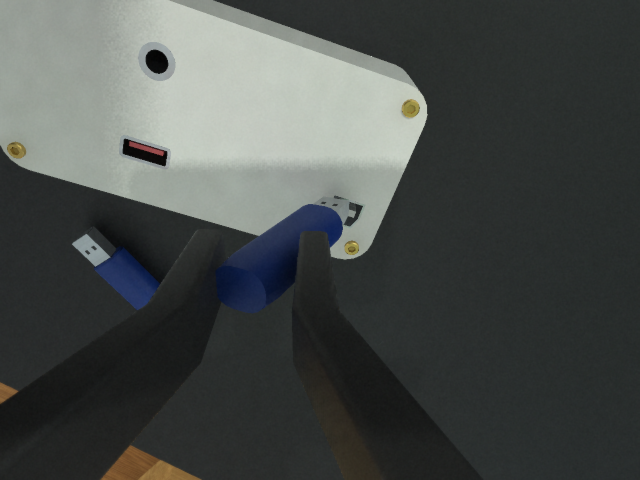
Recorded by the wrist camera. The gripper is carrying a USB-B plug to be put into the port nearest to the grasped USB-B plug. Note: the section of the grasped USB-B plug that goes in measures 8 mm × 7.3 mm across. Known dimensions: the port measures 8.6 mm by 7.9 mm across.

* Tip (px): [336, 210]
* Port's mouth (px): [345, 212]
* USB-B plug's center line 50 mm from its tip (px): [244, 285]
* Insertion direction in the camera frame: [0.03, -0.51, 0.86]
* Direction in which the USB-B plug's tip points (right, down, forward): [0.40, -0.36, 0.85]
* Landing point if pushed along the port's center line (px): [336, 205]
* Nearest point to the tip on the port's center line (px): [345, 218]
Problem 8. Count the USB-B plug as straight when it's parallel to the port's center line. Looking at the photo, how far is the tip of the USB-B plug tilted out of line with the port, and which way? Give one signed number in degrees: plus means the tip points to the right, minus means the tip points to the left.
22°
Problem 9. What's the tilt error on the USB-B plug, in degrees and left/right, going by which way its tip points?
22° right
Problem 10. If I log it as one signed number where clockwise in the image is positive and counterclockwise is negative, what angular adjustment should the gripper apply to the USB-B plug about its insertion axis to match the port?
17°
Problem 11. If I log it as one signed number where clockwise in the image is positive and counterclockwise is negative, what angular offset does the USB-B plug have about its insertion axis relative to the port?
-17°
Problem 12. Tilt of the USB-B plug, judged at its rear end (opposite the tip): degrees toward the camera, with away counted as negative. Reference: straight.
9°
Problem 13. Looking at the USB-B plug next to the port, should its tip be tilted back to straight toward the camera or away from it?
Its tip should be tilted back toward the camera.
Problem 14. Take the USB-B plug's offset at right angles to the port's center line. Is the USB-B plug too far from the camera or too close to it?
Too close to the camera, by 2.7 mm.
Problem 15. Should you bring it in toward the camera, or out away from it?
Out away from it
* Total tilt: 23°
